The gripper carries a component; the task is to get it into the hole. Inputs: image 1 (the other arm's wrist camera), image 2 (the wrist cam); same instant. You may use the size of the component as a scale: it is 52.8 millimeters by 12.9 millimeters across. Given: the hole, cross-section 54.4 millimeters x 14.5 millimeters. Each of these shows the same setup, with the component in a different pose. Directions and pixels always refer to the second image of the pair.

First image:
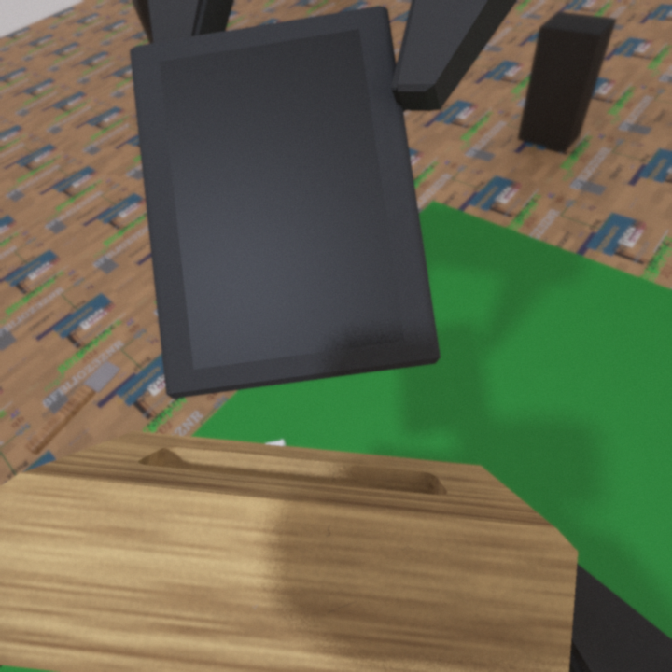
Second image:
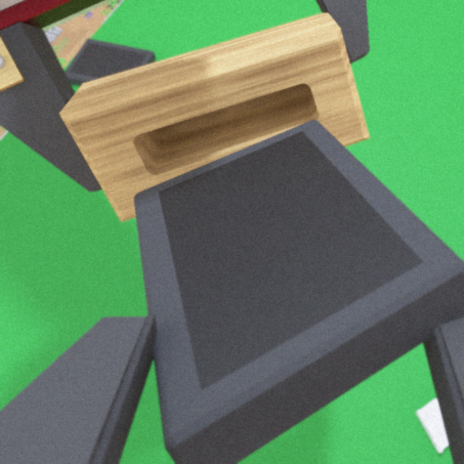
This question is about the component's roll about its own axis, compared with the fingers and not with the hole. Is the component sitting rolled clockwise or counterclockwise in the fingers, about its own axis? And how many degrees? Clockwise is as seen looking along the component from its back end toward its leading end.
Counterclockwise, 19°
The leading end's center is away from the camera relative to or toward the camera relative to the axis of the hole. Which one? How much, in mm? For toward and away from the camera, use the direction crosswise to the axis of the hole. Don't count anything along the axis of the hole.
Away, 5.4 mm
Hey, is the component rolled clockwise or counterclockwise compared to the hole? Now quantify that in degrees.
Clockwise, 2°
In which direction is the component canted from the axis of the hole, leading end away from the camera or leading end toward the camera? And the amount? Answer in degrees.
Away, 3°
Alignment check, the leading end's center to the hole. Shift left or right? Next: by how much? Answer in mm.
Left, 2.1 mm
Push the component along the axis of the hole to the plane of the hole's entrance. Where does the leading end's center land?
(236, 144)
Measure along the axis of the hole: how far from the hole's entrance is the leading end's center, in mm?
16.0 mm

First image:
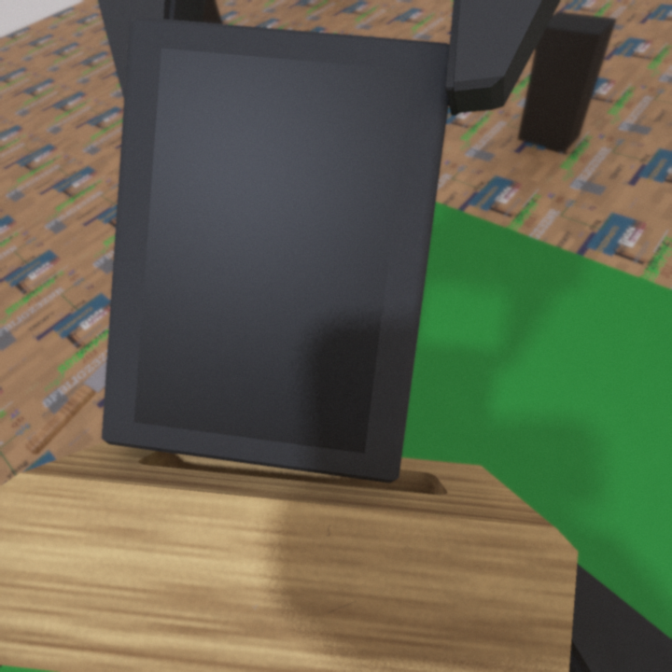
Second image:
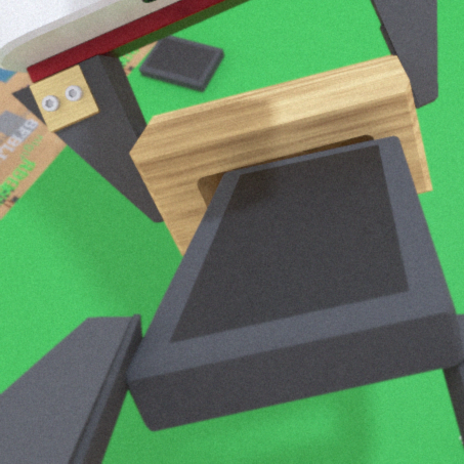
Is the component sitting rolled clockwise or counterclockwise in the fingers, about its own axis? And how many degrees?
Counterclockwise, 18°
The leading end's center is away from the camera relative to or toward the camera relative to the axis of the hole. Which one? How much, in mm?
Toward, 2.8 mm
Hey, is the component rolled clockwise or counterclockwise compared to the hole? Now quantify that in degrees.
Clockwise, 2°
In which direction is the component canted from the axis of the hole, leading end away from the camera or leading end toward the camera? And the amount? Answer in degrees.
Away, 7°
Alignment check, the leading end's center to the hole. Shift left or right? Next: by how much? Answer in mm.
Left, 7.3 mm
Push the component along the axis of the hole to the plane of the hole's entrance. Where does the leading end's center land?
(315, 167)
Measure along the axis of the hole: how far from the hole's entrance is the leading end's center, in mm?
2.3 mm
